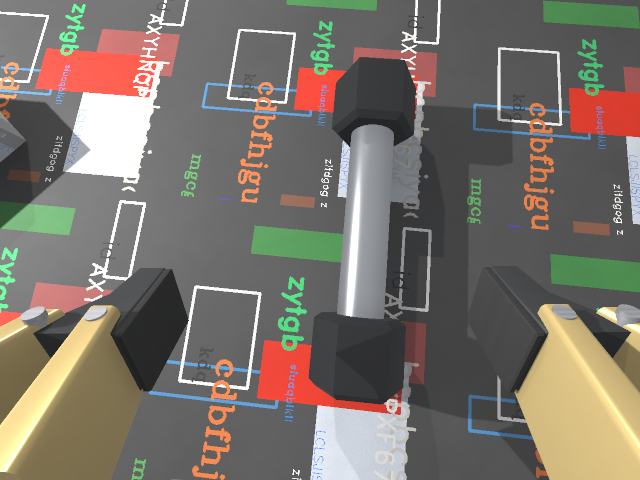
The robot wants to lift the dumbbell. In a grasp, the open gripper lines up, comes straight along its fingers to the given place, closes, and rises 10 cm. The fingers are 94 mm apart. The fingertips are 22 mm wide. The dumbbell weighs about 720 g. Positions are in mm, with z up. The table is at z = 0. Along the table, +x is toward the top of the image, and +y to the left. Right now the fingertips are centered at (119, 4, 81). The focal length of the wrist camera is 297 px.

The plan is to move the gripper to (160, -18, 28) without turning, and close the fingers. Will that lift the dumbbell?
Yes
